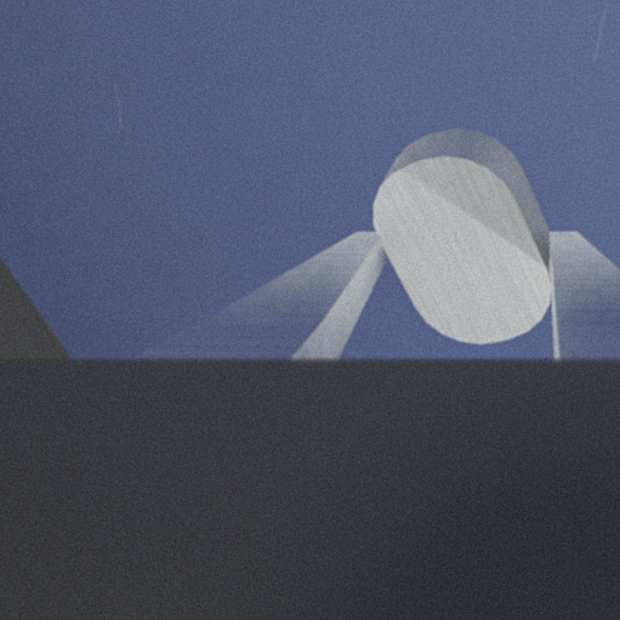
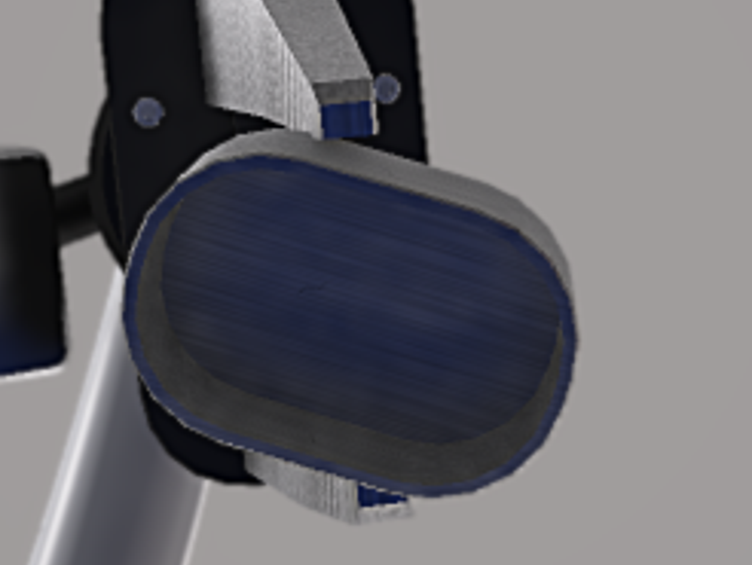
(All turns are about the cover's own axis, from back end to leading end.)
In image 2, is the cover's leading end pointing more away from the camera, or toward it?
Toward
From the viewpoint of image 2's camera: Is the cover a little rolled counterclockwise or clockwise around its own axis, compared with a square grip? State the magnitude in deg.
Clockwise, 22°
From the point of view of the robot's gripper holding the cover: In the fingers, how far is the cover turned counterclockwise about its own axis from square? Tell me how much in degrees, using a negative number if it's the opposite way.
+22
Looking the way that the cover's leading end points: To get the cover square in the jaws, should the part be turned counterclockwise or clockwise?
Clockwise
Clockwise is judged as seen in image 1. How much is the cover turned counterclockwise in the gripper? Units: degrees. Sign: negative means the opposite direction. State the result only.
+22
